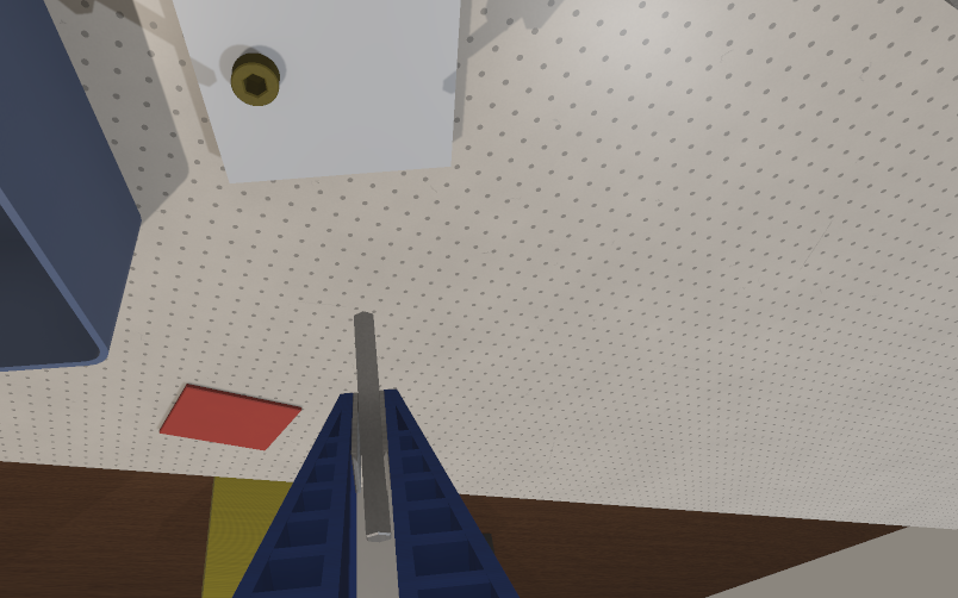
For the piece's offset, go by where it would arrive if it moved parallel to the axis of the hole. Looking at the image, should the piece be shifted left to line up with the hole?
Yes
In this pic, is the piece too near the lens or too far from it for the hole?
Too far
